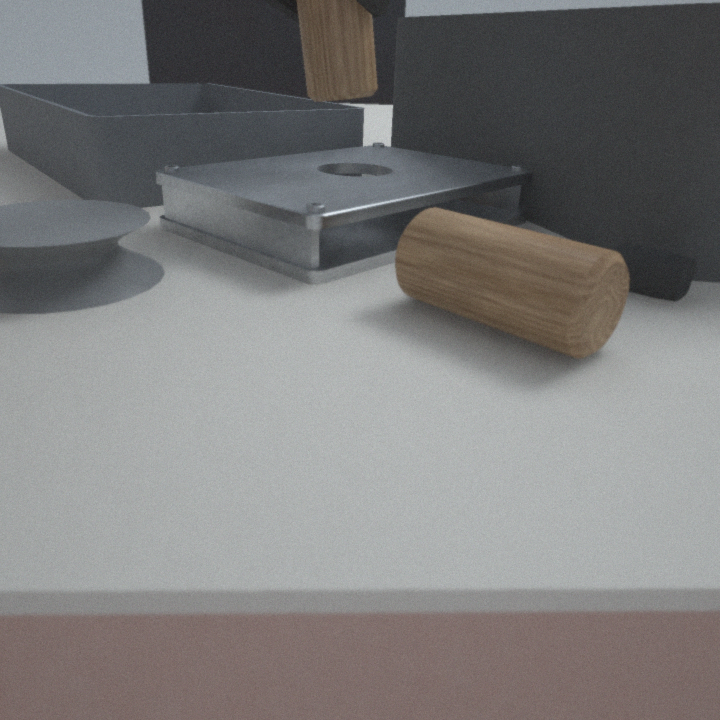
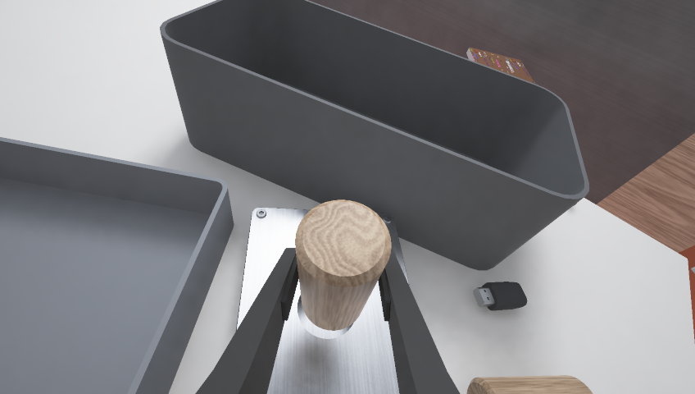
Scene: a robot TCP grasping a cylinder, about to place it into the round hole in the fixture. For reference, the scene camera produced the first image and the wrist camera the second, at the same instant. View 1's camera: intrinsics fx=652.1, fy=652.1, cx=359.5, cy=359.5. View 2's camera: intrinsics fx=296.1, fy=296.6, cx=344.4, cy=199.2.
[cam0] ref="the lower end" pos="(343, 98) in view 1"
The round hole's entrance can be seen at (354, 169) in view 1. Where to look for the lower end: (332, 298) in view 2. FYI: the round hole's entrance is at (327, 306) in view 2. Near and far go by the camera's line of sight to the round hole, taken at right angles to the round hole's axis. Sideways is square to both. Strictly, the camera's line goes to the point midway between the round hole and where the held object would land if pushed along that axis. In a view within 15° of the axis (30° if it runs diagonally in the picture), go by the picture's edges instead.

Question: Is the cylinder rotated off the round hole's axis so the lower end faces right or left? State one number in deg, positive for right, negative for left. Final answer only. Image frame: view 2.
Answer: 4

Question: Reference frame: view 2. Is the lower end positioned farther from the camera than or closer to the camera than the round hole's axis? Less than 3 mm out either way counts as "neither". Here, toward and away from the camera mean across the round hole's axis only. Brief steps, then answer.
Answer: View 2: lower end at (332, 298), round hole at (327, 306)
View 1: lower end at (343, 98), round hole at (354, 169)
Let g be the gap along the axis, d the offset away from view 2's camera, and s the offset to the right in view 2
s ≈ 0.7 mm
In view 2 it looks 3.8 mm out along the axis: 0.35 g + 0.94 d - 0.01 s = 3.8
In view 1 it looks 24.7 mm out along the axis: 0.99 g + 0.06 d - 0.16 s = 24.7
Solving: g = 25.4 mm, d = -5.4 mm
=> closer
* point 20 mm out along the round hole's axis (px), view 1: (356, 114)
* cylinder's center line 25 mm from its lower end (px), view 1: (335, 21)
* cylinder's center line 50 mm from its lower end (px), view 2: (342, 244)
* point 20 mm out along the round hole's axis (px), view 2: (334, 290)
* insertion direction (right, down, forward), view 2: [-0.19, 0.62, 0.76]
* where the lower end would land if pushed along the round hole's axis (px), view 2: (324, 318)
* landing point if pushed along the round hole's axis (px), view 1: (341, 170)
